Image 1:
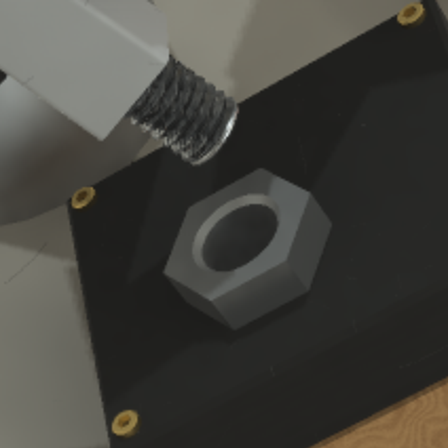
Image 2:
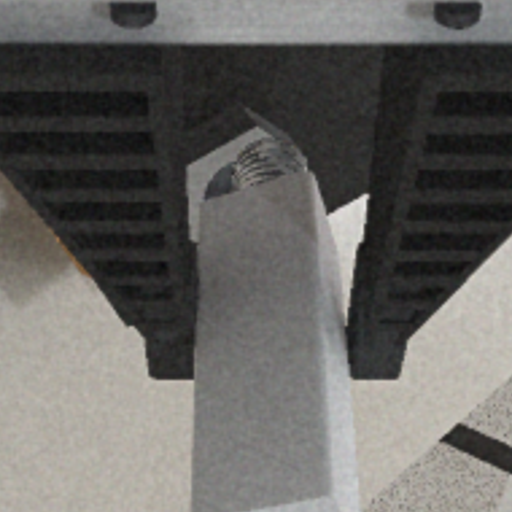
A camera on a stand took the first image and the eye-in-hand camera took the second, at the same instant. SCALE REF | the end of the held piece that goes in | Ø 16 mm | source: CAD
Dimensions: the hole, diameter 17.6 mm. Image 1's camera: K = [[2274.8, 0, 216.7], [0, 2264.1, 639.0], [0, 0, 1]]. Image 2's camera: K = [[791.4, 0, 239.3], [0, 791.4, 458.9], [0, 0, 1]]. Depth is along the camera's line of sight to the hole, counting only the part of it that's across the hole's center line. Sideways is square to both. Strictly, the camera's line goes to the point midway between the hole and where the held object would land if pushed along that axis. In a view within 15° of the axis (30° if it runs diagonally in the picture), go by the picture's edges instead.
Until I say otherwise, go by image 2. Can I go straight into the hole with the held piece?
Not yet. Swing the held piece's tail end 19° to the right and 15° further from the camera, pivoting on its tip. Move the held piece 7.9 mm to the left and 13.1 mm further from the camera. Then slide it straight in.
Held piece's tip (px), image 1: [215, 134]
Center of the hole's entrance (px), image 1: [236, 233]
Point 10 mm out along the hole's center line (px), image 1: [212, 201]
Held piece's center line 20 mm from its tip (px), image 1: [137, 79]
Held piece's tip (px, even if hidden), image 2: [269, 171]
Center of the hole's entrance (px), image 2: [241, 196]
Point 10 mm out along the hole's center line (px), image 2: [258, 222]
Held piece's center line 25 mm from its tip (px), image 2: [271, 248]
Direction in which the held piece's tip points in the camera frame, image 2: [0.01, -0.79, 0.61]
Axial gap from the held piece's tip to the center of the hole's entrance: 13.3 mm
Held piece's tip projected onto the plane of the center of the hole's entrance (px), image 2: [243, 136]
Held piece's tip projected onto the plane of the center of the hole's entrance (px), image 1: [246, 177]
